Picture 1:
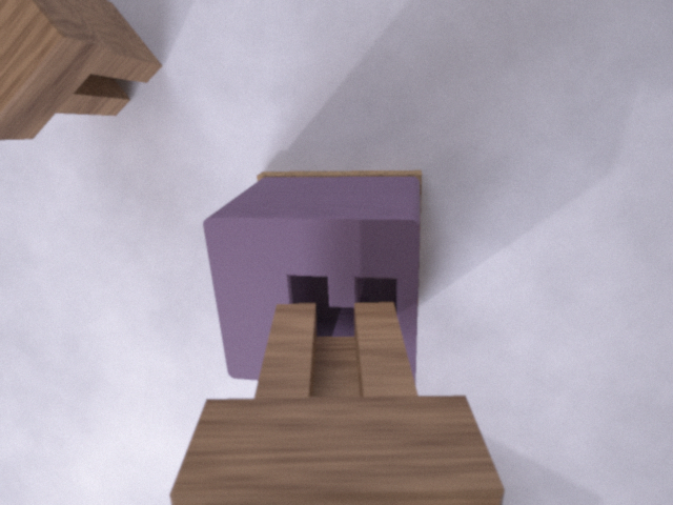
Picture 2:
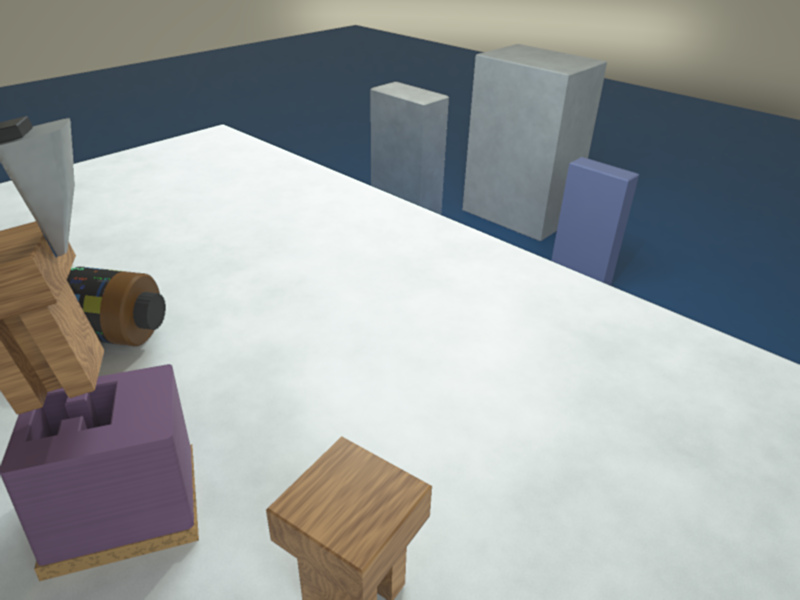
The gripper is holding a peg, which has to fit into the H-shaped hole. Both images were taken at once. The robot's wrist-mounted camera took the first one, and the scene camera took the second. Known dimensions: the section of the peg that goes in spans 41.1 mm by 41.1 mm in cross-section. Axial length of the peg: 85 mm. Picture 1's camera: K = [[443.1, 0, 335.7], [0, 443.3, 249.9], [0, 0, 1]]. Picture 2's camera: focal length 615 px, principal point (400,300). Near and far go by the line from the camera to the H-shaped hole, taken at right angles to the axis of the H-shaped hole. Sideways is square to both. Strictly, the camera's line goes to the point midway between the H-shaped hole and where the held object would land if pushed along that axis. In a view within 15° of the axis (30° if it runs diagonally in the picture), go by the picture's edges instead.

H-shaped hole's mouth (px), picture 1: (344,325)
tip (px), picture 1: (335,350)
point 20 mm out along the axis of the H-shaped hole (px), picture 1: (335,353)
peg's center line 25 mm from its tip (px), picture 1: (336,396)
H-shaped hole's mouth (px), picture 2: (73,409)
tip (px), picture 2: (63,382)
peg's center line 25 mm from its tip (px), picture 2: (42,347)
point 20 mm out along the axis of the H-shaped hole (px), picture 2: (64,381)
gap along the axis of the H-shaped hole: 20.1 mm
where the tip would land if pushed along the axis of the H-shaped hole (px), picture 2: (73,410)
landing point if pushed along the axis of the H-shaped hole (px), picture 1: (343,322)

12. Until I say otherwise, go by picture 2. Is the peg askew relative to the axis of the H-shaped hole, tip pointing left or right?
right

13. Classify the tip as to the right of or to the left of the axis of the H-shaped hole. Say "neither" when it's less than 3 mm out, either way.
neither
